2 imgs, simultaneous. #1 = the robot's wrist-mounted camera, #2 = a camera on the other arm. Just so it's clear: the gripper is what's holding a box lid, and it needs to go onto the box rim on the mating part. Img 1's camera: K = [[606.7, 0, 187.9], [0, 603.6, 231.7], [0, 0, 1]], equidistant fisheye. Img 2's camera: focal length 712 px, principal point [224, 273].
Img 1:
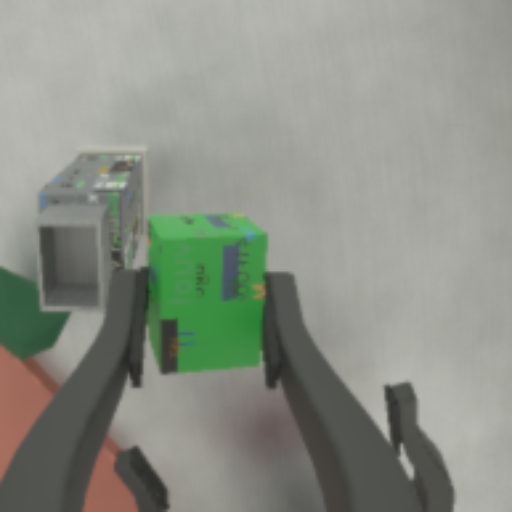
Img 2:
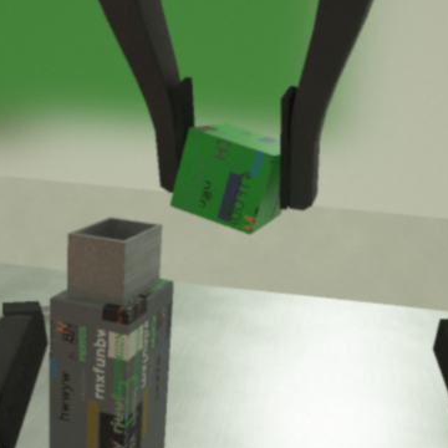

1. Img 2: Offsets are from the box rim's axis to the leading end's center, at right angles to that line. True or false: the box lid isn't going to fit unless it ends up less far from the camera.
False
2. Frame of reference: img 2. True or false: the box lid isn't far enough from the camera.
True
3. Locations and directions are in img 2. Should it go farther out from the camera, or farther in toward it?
Farther out from the camera, 10.2 mm.
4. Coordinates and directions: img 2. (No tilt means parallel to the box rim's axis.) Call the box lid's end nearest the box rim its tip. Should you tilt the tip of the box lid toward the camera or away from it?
toward
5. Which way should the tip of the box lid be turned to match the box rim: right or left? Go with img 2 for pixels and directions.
Right
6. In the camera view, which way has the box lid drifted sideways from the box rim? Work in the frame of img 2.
To the right
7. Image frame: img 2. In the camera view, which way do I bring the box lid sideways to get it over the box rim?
To the left
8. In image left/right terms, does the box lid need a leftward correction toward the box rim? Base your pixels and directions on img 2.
Yes
